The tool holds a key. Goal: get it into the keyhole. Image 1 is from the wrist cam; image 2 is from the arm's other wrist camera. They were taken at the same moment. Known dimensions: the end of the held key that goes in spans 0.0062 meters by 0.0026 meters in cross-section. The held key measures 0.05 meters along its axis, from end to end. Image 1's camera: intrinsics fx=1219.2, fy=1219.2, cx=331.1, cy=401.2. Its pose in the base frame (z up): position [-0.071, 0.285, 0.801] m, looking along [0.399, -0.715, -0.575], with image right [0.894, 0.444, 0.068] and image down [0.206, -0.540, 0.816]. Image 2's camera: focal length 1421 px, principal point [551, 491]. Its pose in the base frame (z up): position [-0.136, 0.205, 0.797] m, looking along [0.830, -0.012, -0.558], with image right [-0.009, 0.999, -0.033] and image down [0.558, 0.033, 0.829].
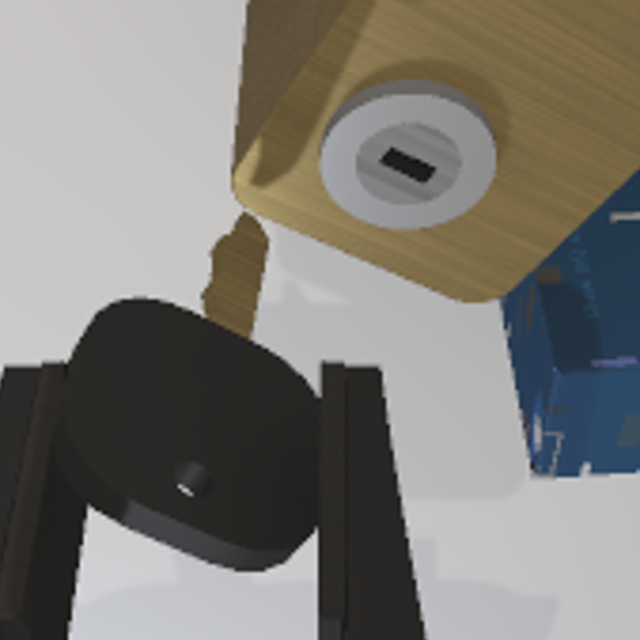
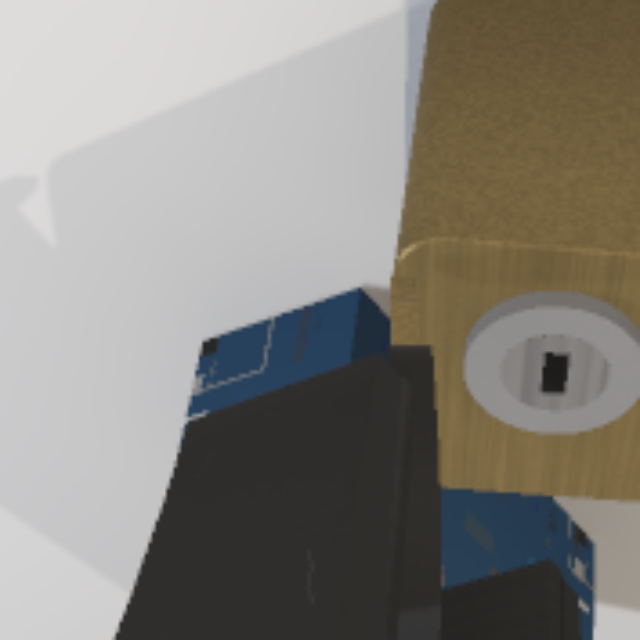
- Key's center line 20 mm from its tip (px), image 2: [407, 408]

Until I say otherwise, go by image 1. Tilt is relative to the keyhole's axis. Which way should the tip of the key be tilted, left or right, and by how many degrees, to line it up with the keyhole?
Left, 3.7 degrees

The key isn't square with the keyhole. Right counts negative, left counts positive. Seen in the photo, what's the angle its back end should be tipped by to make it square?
-3.7°
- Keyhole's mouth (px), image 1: [408, 165]
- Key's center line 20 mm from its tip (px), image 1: [221, 326]

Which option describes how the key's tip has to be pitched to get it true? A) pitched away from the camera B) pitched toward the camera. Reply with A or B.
B

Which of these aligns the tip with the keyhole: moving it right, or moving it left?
Right

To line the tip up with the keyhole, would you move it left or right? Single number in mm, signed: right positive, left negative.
19.1
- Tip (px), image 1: [245, 221]
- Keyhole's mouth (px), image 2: [555, 373]

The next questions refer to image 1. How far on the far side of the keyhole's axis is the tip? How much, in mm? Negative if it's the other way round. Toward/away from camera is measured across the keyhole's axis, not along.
8.7

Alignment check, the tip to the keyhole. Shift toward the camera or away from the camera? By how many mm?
Toward, 8.7 mm
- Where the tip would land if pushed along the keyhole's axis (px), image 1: [245, 216]
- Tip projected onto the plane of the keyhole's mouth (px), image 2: [403, 279]
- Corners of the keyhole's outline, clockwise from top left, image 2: [545, 352], [570, 354], [564, 394], [540, 392]
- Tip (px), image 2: [402, 284]
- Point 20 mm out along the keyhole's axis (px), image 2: [550, 513]
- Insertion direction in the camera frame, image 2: [0.03, -0.77, 0.63]

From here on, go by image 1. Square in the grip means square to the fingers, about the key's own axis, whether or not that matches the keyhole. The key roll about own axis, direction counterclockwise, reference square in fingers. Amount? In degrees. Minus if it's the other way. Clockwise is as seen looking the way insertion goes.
-30.8

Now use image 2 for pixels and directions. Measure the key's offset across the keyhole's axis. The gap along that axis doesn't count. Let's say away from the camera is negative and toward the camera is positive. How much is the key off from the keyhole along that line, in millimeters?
+12.2 mm

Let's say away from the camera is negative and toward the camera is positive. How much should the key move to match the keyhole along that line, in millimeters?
-12.2 mm
